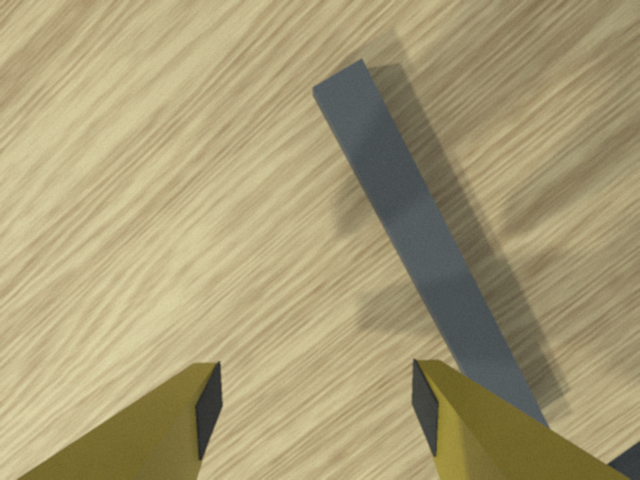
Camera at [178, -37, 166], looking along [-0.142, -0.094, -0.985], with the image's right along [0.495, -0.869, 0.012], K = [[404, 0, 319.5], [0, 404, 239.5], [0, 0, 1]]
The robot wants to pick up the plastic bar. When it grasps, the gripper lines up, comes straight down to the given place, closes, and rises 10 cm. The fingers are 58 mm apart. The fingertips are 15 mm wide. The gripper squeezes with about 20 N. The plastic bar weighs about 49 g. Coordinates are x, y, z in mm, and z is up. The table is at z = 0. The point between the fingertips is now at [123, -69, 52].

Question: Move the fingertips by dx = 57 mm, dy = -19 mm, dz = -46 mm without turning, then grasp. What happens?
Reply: It's held firmly, and lifts cleanly.

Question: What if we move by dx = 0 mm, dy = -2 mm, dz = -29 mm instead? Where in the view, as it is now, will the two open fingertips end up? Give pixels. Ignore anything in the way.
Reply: [245, 346] and [399, 344]

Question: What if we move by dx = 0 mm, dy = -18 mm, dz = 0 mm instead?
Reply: [274, 410] and [461, 407]

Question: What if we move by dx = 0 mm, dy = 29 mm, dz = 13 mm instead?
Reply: [113, 358] and [331, 356]

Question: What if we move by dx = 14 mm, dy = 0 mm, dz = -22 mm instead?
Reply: [254, 318] and [418, 316]

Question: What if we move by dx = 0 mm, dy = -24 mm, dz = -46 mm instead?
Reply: [297, 353] and [435, 351]

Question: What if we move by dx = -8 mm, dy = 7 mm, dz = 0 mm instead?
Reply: [188, 393] and [378, 391]
